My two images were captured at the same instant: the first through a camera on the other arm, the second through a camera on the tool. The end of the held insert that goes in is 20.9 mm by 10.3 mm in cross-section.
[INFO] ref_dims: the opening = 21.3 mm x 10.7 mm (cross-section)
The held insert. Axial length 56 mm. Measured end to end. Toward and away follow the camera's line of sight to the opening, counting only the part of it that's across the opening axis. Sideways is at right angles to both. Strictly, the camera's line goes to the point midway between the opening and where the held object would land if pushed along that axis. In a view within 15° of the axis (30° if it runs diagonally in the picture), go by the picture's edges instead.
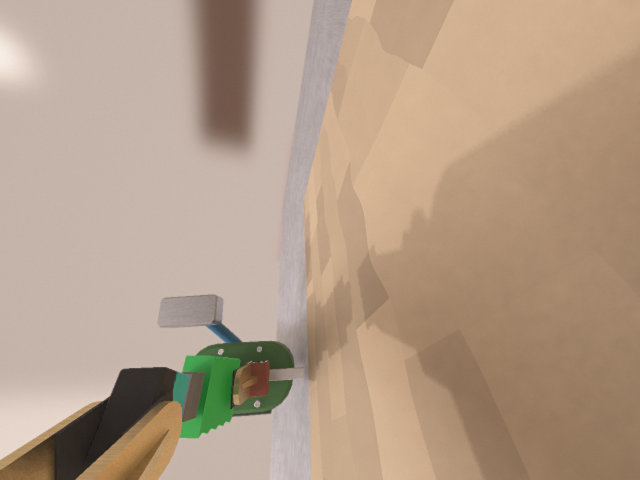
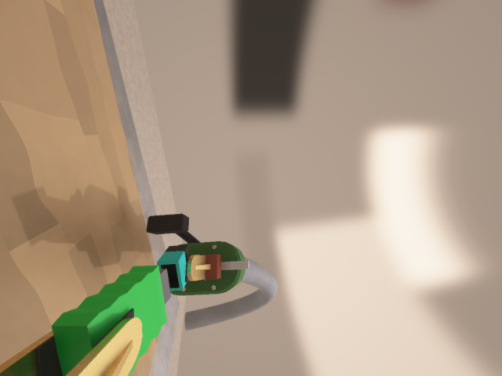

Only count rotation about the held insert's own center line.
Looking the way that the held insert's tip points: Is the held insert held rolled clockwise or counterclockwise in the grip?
counterclockwise

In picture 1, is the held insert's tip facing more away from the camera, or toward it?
toward

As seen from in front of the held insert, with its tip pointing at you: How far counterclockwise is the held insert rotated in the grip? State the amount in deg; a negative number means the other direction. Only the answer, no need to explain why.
-4

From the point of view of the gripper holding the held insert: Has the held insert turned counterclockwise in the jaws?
yes

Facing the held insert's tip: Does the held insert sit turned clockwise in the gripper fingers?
yes
